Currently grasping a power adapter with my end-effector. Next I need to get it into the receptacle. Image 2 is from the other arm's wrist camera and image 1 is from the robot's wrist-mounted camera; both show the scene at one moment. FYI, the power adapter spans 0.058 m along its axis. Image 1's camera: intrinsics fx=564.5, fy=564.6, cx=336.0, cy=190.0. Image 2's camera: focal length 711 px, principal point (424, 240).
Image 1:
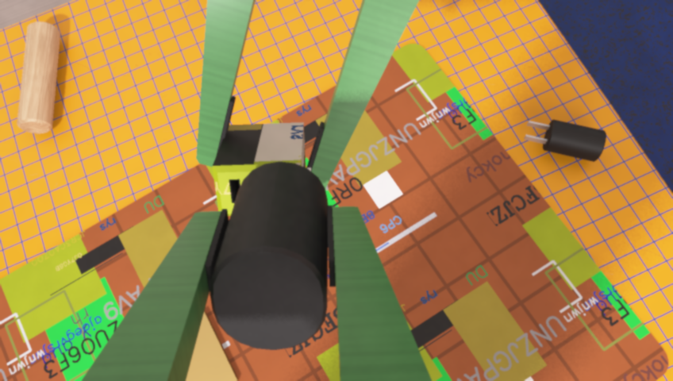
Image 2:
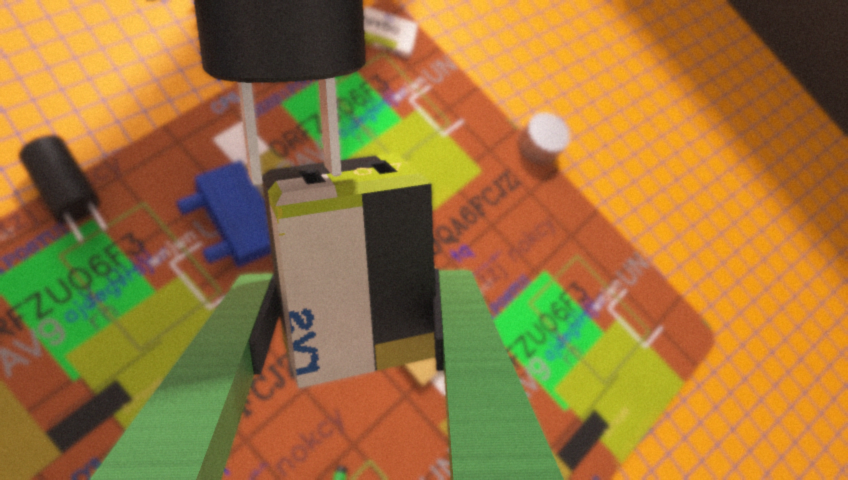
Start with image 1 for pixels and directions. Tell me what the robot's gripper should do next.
Move the power adapter 8.7 mm left and 7.0 mm to the far side. Then push it straight in.
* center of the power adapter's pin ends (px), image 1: (287, 177)
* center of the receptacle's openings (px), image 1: (256, 190)
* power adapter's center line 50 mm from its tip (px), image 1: (272, 279)
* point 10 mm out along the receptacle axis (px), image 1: (253, 206)
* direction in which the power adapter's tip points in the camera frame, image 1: [-0.01, -0.47, 0.88]
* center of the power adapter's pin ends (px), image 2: (294, 176)
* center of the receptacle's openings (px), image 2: (347, 171)
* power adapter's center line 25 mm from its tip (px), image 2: (280, 16)
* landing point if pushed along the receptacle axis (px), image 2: (296, 188)
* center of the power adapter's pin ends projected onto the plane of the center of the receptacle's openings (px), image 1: (288, 174)
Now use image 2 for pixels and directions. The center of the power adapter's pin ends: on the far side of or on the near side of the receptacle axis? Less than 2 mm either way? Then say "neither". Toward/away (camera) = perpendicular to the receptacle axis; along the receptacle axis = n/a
near side
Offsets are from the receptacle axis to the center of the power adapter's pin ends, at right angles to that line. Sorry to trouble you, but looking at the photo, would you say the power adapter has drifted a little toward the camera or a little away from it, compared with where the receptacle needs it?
toward
